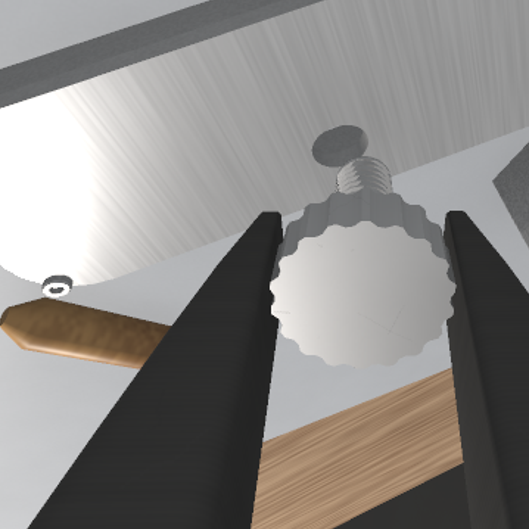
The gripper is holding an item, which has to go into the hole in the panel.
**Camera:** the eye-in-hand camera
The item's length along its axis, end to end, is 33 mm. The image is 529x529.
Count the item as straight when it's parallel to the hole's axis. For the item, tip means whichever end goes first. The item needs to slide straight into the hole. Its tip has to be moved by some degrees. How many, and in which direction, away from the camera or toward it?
19 degrees, toward the camera.

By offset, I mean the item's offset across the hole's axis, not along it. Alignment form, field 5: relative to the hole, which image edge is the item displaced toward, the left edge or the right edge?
Right edge

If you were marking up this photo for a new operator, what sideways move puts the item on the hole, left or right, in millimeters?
Left, 2.7 mm

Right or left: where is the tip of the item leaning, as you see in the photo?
right
